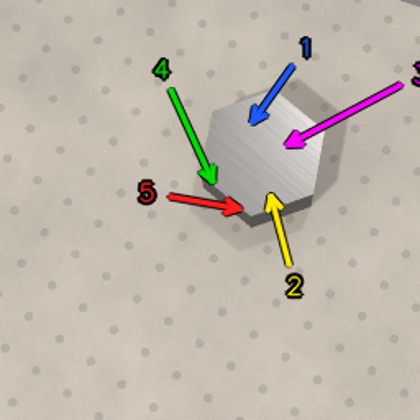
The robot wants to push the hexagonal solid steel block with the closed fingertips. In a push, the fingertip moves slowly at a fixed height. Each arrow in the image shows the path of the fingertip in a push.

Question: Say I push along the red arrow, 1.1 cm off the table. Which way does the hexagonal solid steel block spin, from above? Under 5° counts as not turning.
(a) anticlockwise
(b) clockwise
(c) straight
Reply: a
